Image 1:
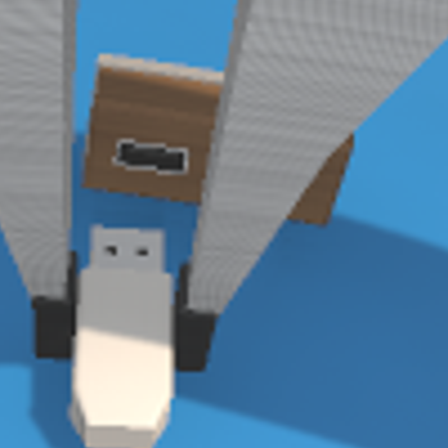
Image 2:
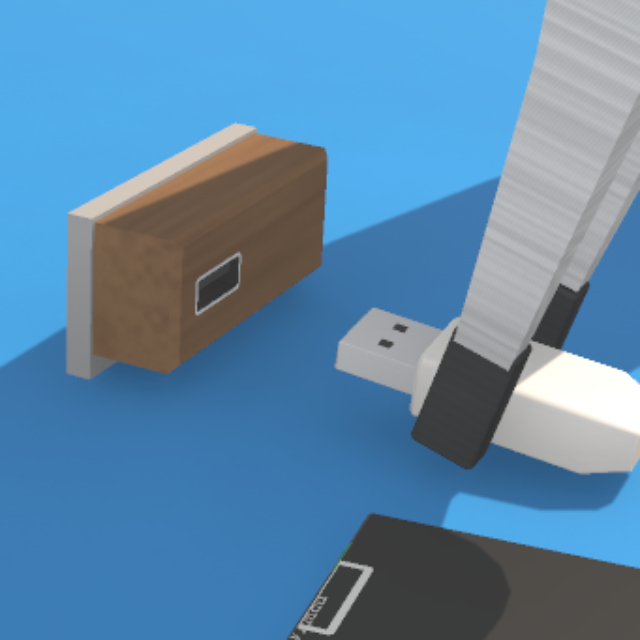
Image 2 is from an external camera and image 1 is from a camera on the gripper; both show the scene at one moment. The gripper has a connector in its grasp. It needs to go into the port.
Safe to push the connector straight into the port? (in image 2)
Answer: Not yet. Tilt the connector's back end 5 deg toward the top of the picture and 5 deg nearer to the camera, pivoting on its tip. Turn it 4 deg clockwise, as seen from its back end. Shift the connector 3 mm toward the top of the picture and 2 mm further from the camera. Then guide it straight in.
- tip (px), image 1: (127,237)
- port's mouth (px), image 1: (151,157)
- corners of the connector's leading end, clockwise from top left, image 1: (92,225), (163,230), (160,248), (91,244)
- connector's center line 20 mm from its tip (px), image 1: (123,323)
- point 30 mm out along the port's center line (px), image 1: (143,256)
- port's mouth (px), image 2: (218,283)
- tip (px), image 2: (353,337)
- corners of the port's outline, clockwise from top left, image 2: (197,281), (239,254), (237,285), (196,312)
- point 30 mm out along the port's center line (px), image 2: (407,329)
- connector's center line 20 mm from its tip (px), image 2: (486,382)
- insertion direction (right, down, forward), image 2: [-0.88, -0.23, 0.41]
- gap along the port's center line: 23 mm
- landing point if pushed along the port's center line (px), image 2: (208,300)
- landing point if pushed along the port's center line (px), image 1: (135,162)
